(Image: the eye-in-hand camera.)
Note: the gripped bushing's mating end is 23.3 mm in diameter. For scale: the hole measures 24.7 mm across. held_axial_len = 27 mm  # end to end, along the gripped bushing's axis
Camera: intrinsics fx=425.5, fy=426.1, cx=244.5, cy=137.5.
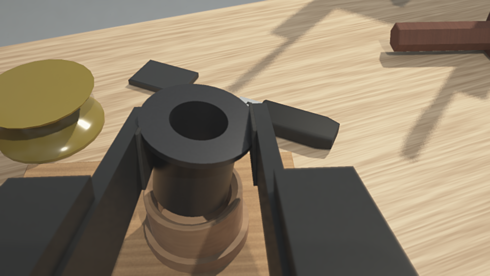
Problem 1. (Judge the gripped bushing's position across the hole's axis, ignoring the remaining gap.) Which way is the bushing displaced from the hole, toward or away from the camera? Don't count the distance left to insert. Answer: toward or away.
toward
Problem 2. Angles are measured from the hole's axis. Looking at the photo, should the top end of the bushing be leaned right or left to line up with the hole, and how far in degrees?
Left, 9°
